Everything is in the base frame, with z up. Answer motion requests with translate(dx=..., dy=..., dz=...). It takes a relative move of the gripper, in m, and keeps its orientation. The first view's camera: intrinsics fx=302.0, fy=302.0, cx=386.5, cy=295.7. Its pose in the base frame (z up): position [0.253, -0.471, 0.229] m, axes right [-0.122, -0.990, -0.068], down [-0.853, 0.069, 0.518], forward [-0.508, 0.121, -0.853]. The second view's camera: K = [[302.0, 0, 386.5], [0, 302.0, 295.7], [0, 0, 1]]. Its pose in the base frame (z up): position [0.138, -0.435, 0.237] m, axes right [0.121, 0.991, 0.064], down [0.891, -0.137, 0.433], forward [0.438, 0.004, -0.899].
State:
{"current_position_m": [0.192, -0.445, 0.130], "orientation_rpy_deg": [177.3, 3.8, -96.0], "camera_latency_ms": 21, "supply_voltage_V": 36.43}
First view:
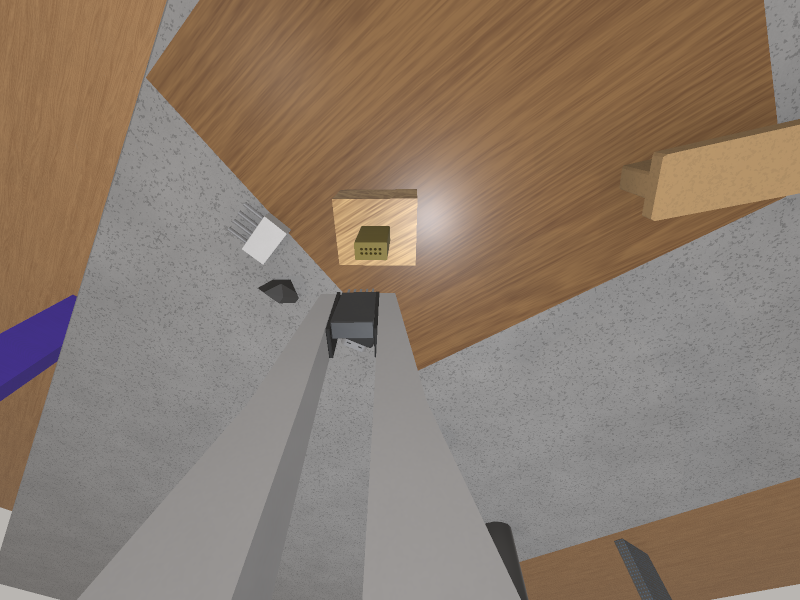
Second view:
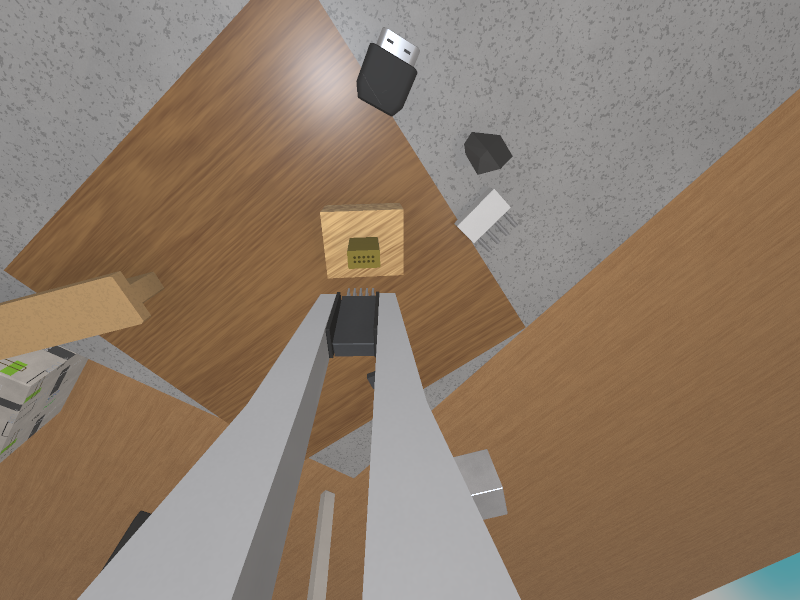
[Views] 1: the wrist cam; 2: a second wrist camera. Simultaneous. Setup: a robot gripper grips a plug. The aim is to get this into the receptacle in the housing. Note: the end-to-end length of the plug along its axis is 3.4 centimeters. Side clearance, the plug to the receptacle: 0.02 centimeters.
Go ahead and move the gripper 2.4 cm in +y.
translate(dx=0.000, dy=0.024, dz=0.000)
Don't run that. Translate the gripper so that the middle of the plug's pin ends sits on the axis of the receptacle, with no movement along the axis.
translate(dx=0.001, dy=0.001, dz=0.000)
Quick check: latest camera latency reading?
21 ms
